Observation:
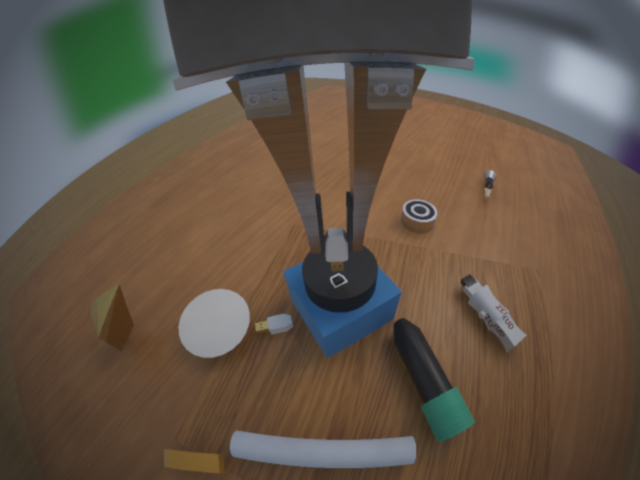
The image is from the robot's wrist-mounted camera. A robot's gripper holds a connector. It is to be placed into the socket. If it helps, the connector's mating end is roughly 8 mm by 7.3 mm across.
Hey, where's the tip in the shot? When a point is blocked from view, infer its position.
(337, 267)
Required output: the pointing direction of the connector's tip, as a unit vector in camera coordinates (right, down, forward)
[0.08, 0.71, 0.70]
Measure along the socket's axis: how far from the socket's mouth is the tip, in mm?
11.1 mm
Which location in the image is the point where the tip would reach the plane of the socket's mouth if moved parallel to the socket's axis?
(337, 277)
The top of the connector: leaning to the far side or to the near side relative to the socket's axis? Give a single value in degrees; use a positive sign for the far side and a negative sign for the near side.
0
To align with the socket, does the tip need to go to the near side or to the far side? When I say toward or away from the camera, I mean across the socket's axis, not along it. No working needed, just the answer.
Near side
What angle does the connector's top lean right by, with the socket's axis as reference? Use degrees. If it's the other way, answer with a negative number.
0
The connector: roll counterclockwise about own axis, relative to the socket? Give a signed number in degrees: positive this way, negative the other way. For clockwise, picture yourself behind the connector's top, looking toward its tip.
-30
